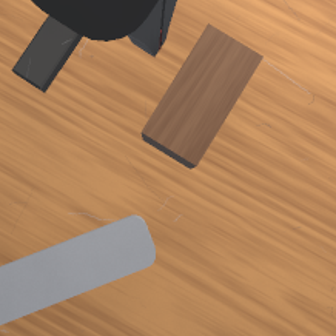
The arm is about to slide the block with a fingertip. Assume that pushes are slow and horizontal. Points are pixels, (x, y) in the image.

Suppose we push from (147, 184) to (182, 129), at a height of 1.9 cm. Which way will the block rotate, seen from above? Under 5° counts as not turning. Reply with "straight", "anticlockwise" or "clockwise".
straight
